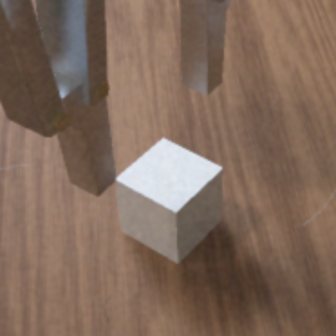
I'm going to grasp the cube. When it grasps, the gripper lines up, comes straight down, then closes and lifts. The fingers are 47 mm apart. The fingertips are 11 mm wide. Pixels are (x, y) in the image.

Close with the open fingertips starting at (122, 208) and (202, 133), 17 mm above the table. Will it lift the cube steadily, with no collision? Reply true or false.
true
